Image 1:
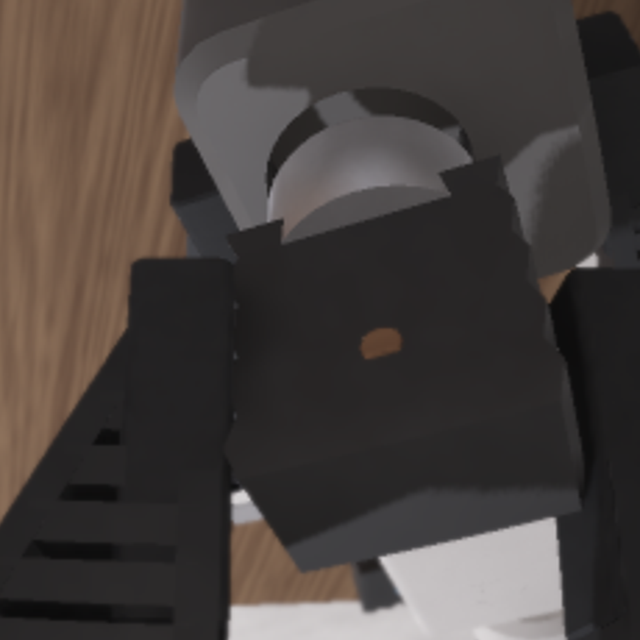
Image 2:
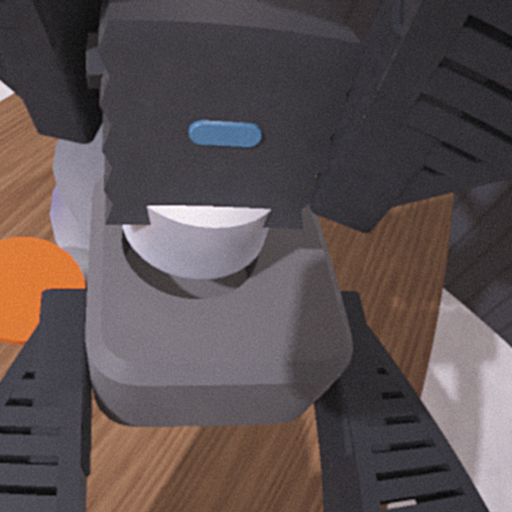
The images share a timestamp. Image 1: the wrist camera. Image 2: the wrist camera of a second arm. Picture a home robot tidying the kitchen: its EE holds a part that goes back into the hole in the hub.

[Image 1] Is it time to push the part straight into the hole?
Yes. It's lined up and straight, so guide it straight in.
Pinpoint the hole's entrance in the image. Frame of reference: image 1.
[371, 176]
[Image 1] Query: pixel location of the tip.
[375, 200]
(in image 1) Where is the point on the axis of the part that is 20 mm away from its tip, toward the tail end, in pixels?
[396, 334]
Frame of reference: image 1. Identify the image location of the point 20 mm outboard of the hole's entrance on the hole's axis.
[391, 303]
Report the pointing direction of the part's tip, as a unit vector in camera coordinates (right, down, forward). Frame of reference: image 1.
[0.02, -0.71, 0.70]
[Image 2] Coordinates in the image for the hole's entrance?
[191, 241]
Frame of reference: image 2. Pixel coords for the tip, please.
[194, 224]
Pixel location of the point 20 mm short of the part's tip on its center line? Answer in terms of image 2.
[210, 124]
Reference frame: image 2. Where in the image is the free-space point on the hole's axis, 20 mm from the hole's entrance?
[206, 148]
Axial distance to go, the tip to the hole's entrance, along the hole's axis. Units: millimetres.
4.2 mm
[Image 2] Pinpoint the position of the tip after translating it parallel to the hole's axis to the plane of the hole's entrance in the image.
[191, 240]
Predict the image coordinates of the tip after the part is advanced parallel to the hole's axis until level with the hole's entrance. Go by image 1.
[371, 176]
